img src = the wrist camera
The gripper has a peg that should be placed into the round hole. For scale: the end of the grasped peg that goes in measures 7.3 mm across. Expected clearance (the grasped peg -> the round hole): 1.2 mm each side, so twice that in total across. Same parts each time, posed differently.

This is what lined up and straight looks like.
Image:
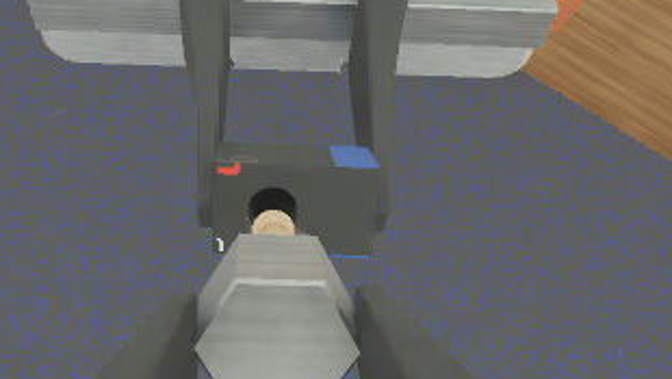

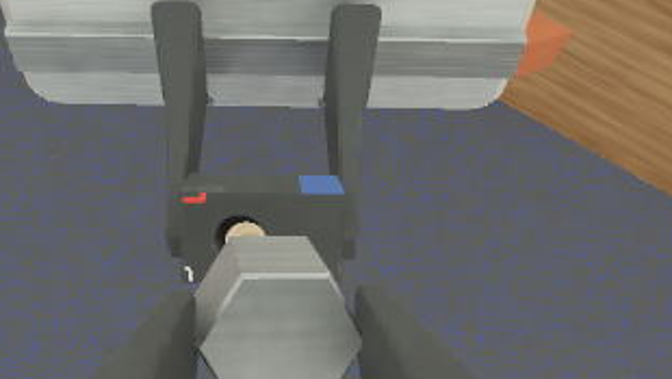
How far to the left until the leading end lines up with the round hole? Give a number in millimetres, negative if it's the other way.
+1.1
